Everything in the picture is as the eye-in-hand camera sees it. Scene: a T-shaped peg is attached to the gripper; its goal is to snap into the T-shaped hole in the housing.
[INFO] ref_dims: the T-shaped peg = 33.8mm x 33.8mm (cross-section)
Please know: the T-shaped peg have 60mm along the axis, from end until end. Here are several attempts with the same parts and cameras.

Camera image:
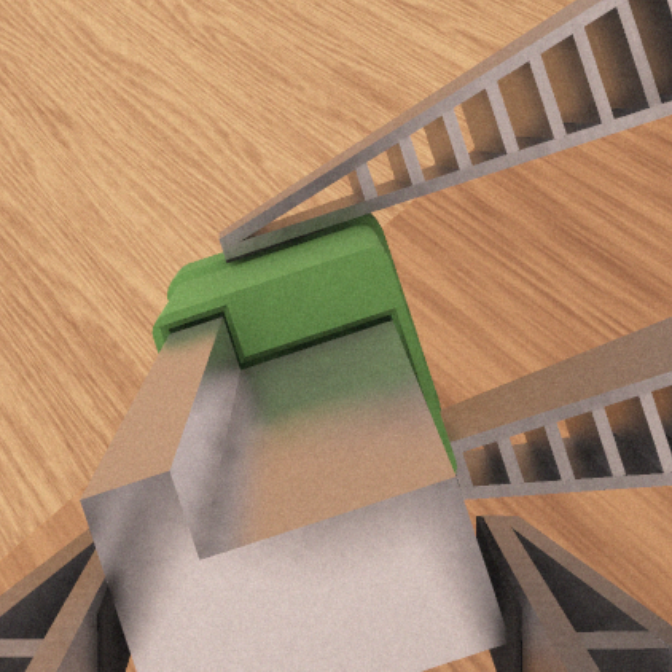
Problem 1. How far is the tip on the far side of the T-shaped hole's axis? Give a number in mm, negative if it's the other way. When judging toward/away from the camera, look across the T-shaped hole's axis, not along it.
0.1

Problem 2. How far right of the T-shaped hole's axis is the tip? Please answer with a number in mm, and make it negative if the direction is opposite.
0.2

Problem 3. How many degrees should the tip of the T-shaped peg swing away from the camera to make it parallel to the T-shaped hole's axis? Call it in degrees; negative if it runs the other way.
0
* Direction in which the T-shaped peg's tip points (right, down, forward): [0.00, -0.01, 1.00]
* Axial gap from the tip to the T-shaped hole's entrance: 1.5 mm

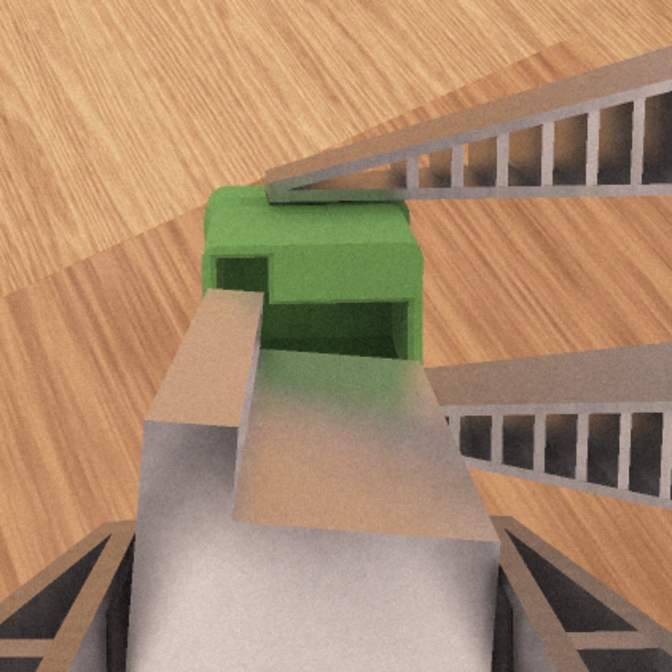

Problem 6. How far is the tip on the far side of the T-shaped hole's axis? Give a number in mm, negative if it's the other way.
-1.0

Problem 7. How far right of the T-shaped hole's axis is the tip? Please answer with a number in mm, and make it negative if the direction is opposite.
-1.8

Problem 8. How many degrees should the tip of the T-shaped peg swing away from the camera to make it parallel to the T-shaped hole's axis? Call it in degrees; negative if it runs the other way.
-9
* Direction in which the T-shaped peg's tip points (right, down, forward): [0.00, 0.00, 1.00]
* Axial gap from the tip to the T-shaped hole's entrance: 22.4 mm

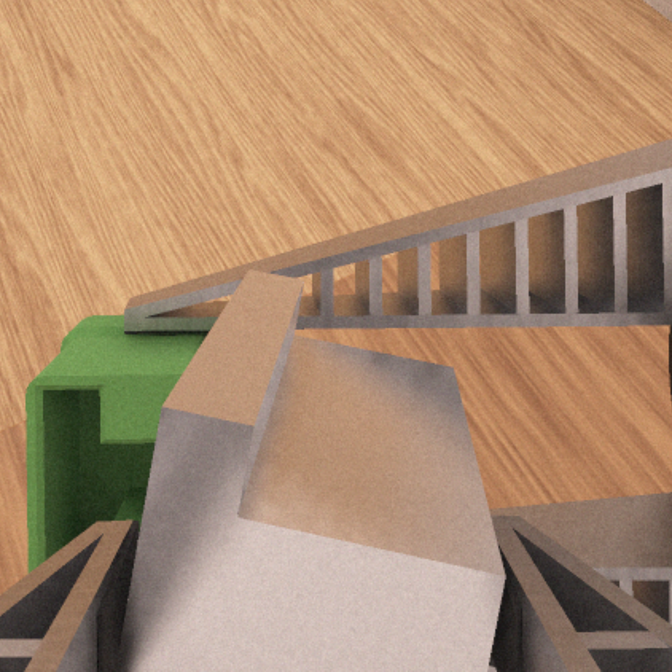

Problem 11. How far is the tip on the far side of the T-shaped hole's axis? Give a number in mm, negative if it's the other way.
-23.1

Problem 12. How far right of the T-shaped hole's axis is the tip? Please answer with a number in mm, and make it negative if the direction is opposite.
26.1

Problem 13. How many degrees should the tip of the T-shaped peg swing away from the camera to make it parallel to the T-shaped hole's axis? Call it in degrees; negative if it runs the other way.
3
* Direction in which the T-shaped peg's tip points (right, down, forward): [0.08, -0.03, 1.00]
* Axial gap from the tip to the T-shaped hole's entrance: 4.7 mm
